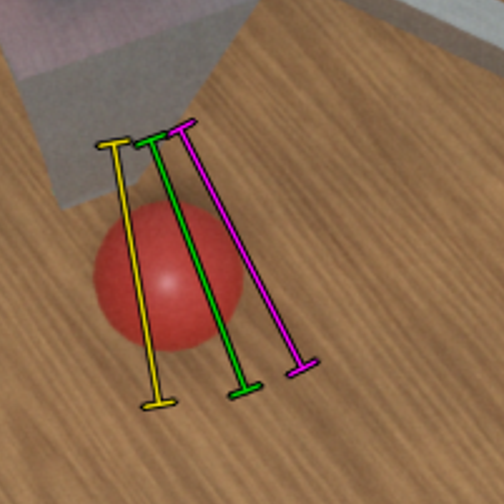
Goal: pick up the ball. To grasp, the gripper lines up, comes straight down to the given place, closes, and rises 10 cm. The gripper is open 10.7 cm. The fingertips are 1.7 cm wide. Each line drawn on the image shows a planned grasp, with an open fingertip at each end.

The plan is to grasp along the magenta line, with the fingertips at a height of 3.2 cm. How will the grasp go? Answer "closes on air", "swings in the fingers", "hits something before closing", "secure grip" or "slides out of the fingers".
slides out of the fingers
